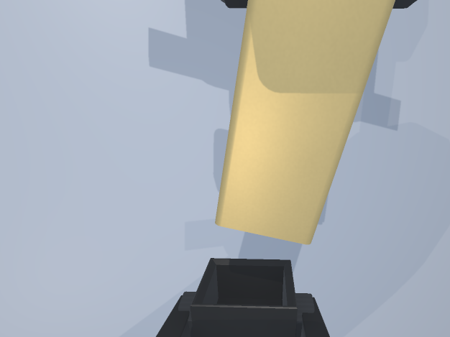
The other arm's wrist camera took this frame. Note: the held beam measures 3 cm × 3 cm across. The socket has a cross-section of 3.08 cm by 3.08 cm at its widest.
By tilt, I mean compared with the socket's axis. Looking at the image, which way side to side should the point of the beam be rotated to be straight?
Right

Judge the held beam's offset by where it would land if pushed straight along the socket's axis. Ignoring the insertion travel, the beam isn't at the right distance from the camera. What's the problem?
It's too close to the camera.

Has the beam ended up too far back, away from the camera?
No

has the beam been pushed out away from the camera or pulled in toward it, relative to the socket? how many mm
pulled in toward the camera, 5.4 mm

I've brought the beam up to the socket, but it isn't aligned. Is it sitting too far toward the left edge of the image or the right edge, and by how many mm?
The right edge, 6.4 mm

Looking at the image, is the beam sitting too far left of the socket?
No

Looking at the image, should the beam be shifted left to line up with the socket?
Yes

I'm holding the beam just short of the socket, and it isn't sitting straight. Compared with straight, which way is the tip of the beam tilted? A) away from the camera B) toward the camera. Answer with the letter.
A

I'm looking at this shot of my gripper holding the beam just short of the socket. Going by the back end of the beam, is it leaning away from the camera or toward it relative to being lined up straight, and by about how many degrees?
Toward the camera, 5°

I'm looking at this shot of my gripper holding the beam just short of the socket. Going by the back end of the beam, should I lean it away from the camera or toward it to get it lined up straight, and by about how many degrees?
Away from the camera, 5°
